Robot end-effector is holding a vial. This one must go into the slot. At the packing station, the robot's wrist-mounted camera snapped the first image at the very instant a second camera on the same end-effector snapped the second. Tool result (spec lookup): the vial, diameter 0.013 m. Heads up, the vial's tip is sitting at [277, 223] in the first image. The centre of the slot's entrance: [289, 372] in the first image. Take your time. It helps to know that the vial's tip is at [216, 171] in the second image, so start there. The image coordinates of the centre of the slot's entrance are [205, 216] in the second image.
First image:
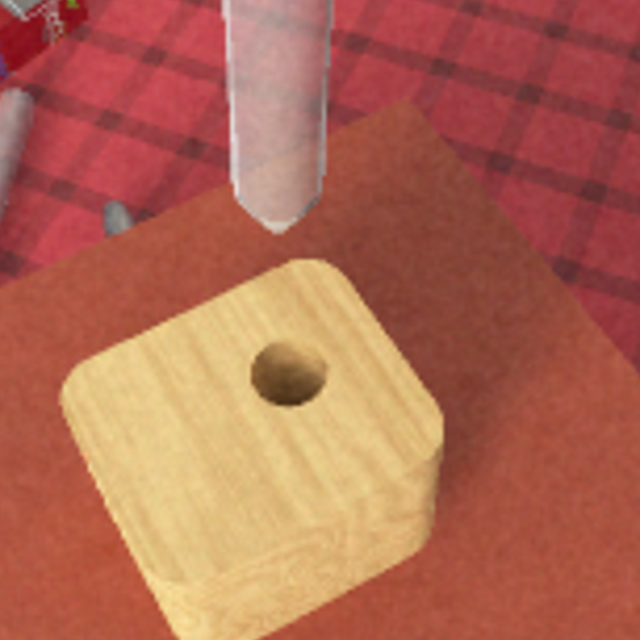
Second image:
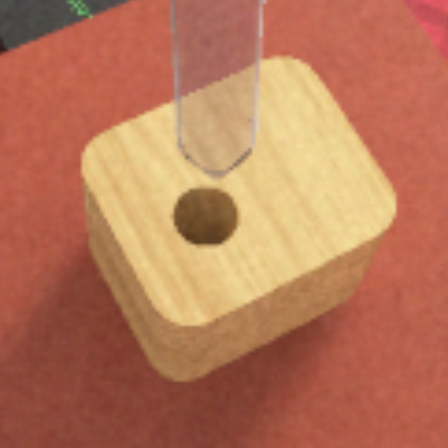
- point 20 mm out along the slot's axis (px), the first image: [282, 314]
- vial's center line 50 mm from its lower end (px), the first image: [278, 14]
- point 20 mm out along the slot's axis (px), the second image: [212, 175]
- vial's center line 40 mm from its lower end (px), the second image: [216, 32]
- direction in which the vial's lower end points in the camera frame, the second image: [0.01, 0.62, 0.78]
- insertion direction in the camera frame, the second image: [-0.06, 0.55, 0.83]
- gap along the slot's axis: 35.9 mm
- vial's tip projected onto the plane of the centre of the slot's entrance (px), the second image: [204, 246]
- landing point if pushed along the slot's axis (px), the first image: [290, 339]
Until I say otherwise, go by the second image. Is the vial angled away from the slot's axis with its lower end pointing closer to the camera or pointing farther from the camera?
closer
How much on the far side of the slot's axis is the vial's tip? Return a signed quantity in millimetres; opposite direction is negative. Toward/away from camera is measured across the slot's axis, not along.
-6.7
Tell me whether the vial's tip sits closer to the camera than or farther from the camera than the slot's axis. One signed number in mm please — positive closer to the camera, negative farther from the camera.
6.7
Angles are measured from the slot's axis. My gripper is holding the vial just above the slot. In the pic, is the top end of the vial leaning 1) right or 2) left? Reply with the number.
2
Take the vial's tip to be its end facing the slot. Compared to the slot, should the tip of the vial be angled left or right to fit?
Left.
